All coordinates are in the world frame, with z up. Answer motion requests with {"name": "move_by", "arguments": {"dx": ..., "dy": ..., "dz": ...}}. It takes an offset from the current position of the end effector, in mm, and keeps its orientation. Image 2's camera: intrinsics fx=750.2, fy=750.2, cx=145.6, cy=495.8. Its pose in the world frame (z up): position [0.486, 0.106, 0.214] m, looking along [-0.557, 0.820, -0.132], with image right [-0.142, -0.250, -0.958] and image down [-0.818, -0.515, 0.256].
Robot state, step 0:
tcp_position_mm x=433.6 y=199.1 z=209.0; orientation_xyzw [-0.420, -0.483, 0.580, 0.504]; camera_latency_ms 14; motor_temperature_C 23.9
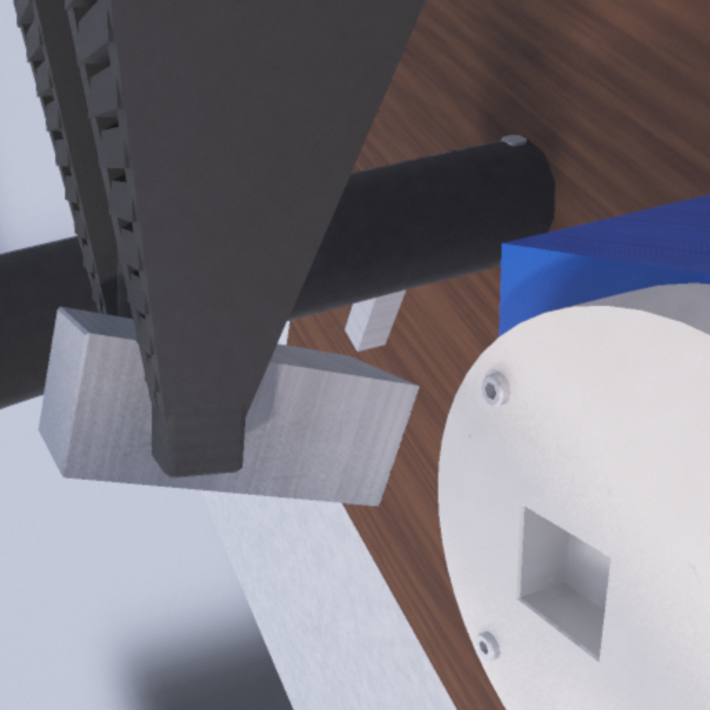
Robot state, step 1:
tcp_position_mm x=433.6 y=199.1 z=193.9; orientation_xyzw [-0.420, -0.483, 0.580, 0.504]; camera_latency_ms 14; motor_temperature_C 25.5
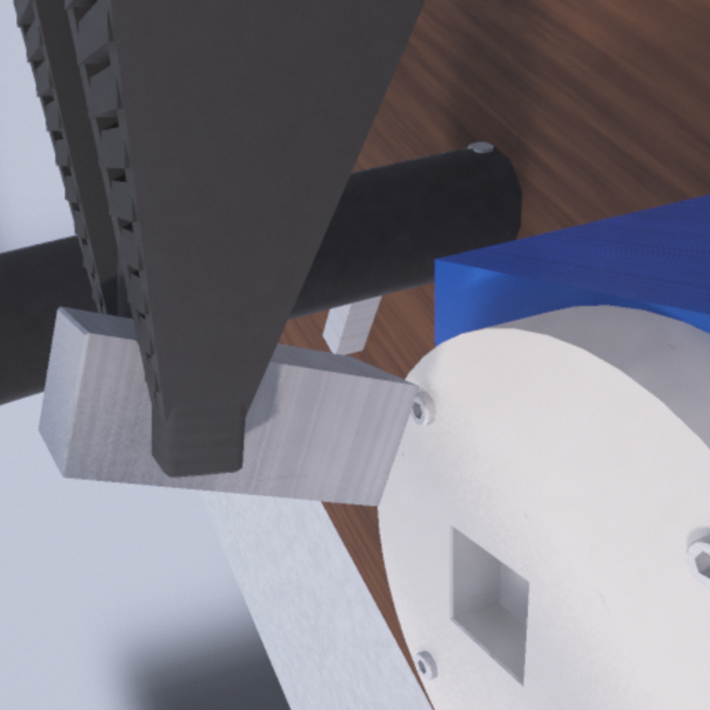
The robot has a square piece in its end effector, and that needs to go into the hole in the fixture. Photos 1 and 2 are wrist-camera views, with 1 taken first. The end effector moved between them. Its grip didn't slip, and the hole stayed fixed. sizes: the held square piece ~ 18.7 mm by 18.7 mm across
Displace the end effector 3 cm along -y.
{"name": "move_by", "arguments": {"dx": 0.0, "dy": -30.0, "dz": 0.0}}
